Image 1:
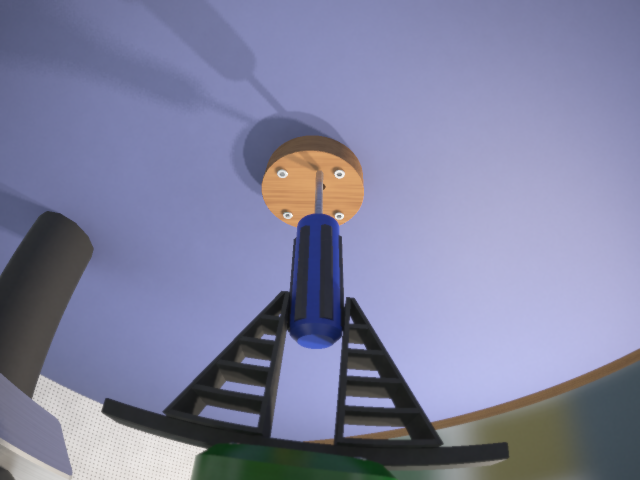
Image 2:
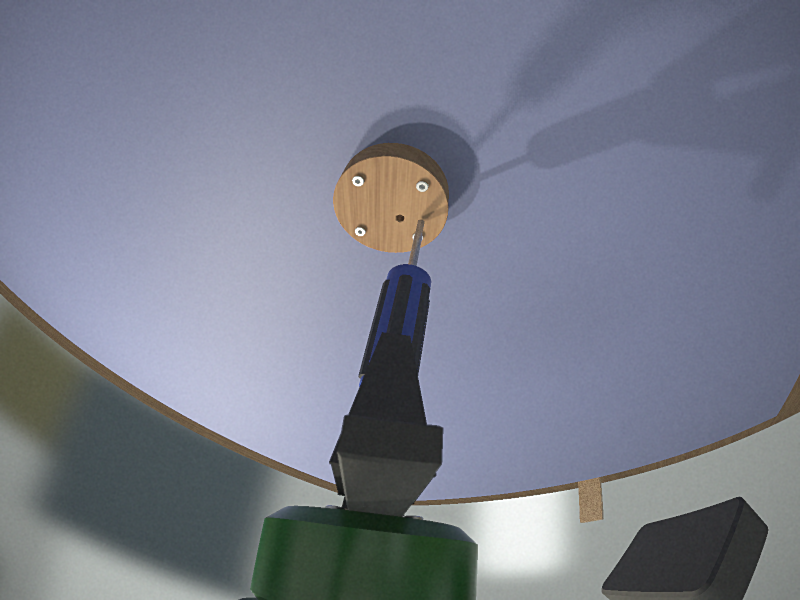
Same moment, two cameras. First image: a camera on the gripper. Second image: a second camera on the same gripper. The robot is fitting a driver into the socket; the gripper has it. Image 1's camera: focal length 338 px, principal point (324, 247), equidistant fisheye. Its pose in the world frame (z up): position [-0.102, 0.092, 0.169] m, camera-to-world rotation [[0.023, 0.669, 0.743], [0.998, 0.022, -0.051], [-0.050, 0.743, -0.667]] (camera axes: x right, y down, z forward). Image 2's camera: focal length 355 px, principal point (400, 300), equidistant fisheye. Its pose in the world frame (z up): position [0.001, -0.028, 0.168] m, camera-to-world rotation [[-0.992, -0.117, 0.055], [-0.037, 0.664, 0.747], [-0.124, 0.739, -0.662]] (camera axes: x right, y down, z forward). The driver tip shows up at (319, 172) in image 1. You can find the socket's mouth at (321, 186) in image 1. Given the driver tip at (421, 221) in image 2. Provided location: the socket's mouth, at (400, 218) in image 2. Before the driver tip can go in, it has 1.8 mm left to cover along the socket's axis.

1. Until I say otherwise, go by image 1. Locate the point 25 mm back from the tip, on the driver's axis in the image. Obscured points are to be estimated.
(318, 203)
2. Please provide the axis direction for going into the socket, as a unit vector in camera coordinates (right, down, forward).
[0.05, -0.74, 0.67]
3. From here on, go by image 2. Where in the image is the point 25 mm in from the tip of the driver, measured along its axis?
(414, 254)
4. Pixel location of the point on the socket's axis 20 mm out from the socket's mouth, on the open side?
(395, 242)
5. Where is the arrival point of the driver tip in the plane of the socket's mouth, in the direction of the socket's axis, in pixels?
(421, 219)
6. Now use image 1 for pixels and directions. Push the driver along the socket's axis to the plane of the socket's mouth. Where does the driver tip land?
(319, 170)
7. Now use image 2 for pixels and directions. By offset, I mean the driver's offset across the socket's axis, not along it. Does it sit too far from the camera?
No.
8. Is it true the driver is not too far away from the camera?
Yes
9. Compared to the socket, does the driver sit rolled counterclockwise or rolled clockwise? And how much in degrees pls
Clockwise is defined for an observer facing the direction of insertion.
Hard to tell from this view: somewhere between 20° clockwise and 14° counterclockwise. I'd look again from closer, or from another side.
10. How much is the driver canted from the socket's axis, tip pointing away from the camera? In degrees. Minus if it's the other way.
-3
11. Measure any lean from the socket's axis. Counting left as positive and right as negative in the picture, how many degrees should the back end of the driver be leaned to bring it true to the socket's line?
-2°
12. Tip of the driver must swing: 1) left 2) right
1
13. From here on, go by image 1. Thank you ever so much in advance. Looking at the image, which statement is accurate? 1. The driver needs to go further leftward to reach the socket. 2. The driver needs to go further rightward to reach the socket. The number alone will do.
2
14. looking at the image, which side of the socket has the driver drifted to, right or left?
left
